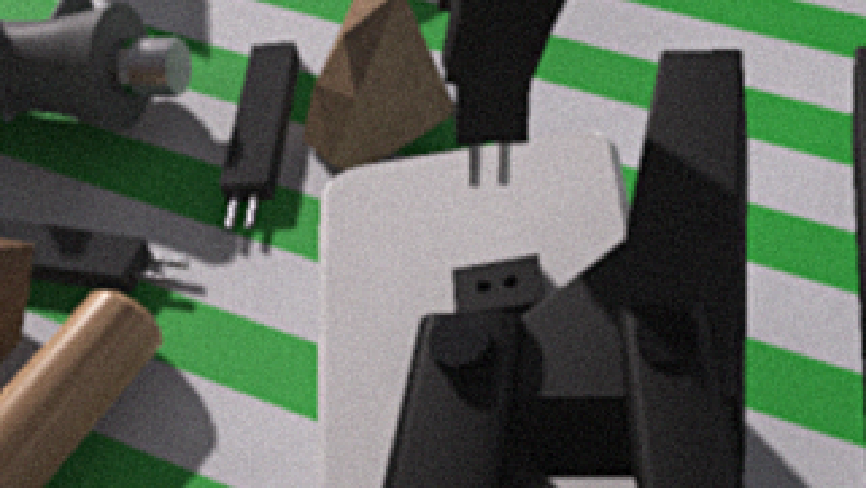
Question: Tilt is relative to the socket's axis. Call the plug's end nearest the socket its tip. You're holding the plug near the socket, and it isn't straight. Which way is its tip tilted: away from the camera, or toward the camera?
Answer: toward
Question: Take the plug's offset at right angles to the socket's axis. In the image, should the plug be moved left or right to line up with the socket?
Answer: Left
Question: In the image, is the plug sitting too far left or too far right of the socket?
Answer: Right
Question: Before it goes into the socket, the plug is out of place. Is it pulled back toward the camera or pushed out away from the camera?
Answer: Pushed out
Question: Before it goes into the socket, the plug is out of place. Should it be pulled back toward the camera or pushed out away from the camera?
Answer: Pulled back
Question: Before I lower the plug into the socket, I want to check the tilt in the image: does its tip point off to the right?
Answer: No
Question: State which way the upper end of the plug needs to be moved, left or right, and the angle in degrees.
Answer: Left, 11.2 degrees
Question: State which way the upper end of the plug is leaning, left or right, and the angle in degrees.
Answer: Right, 11.2 degrees
